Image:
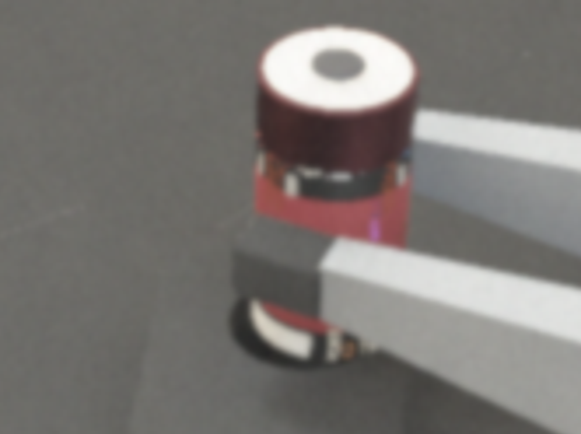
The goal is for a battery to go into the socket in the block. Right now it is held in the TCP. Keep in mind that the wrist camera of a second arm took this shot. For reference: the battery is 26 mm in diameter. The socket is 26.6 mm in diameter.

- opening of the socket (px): [302, 322]
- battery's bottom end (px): [326, 313]
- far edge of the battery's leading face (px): [328, 268]
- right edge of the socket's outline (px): [376, 325]
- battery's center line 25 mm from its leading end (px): [332, 196]
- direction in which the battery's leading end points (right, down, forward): [-0.03, 0.76, 0.65]
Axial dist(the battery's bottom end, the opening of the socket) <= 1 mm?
no
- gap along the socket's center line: 3.0 mm
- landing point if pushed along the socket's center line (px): [326, 326]
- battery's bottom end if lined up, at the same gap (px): [302, 309]
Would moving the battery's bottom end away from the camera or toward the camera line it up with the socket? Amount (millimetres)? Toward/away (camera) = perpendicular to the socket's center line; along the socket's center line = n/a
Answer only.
0.8 mm away
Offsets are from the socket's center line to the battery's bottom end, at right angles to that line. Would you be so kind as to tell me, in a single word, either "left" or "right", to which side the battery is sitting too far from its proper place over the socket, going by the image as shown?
right
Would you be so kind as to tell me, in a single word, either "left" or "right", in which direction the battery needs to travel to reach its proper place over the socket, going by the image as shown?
left
